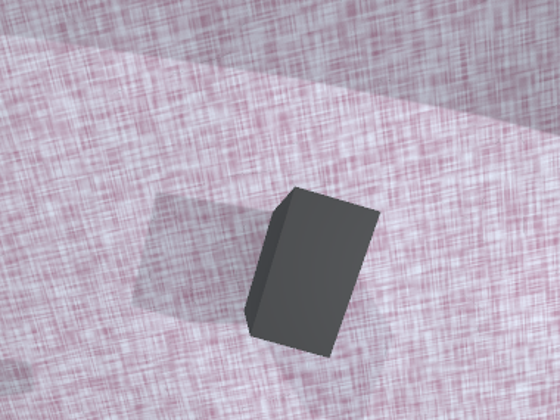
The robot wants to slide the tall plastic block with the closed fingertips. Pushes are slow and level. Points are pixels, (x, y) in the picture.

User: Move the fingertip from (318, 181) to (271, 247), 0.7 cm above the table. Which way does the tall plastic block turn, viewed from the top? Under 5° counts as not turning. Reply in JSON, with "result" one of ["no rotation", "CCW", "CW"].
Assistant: {"result": "CCW"}
